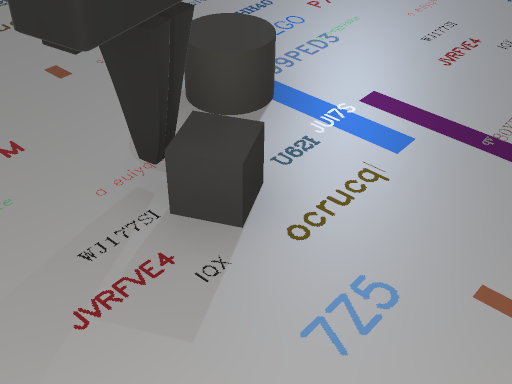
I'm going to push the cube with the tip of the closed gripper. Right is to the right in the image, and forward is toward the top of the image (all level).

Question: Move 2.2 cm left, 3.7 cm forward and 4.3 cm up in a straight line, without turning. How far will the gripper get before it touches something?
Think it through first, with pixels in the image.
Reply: Path of the gripper's tip: [155, 157] to [120, 61]
Height above the table: 1.3 cm to 5.6 cm
Nothing is in the way.
Answer: All the way
